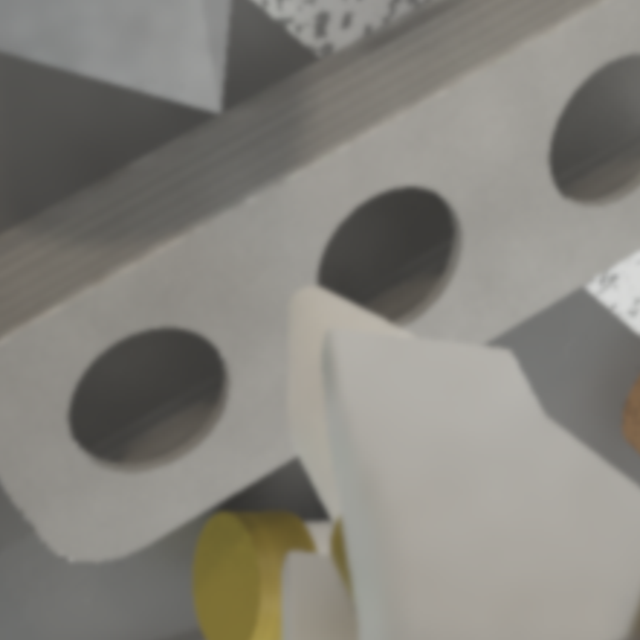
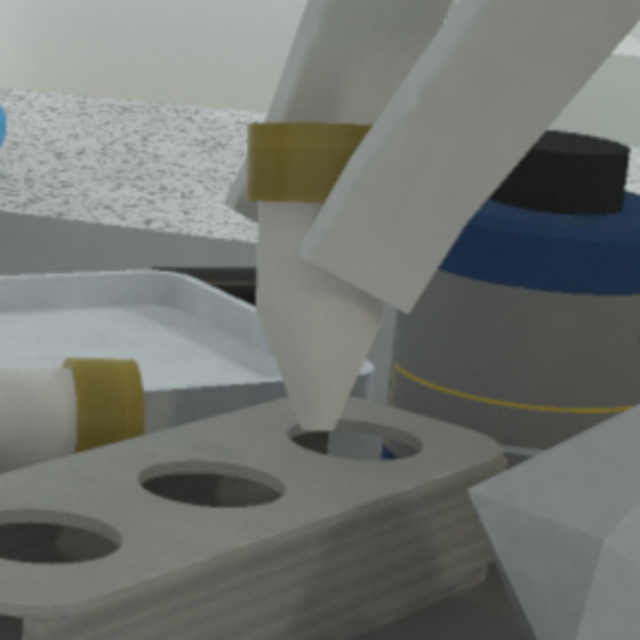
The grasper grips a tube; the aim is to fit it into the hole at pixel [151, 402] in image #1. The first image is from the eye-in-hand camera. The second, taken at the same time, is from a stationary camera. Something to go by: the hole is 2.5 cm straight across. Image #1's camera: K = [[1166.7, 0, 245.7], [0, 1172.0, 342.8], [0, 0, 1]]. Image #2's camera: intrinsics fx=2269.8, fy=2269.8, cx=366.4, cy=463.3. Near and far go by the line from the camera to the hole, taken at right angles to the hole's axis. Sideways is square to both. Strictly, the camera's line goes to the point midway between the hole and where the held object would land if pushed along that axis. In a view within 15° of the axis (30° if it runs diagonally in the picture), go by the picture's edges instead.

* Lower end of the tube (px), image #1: [307, 301]
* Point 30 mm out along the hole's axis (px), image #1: [232, 530]
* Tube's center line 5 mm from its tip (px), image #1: [321, 324]
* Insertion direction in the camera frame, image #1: [-0.40, -0.50, 0.77]
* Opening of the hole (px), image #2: [355, 439]
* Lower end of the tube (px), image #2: [317, 429]
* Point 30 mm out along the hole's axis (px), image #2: [371, 278]
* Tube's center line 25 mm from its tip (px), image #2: [321, 281]
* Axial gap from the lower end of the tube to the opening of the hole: 9 mm
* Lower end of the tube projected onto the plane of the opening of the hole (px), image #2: [312, 478]
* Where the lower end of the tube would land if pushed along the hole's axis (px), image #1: [280, 272]
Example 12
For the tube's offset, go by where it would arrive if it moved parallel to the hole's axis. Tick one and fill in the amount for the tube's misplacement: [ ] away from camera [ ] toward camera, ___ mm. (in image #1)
Toward camera, 4 mm
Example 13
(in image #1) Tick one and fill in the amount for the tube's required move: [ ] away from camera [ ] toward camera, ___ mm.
Away from camera, 4 mm
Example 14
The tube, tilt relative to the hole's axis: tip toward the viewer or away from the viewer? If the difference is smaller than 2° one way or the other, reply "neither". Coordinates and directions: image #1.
Toward
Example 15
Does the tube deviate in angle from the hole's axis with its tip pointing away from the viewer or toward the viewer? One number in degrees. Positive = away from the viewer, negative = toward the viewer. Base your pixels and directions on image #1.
-8
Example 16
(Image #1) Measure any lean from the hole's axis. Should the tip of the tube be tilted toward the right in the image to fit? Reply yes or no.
no
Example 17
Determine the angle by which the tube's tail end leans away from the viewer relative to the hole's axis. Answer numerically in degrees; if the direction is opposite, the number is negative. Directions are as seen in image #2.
+11
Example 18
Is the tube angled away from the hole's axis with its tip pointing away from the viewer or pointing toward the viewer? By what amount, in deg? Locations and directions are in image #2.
Toward, 11°
